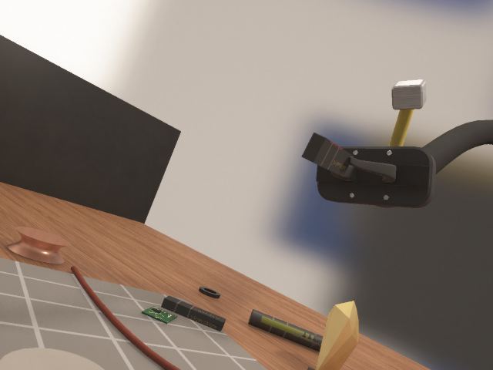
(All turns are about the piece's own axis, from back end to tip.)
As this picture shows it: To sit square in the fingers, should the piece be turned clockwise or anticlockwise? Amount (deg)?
23.6° anticlockwise
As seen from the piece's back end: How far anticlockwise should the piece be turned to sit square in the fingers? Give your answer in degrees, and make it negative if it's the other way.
-23.6
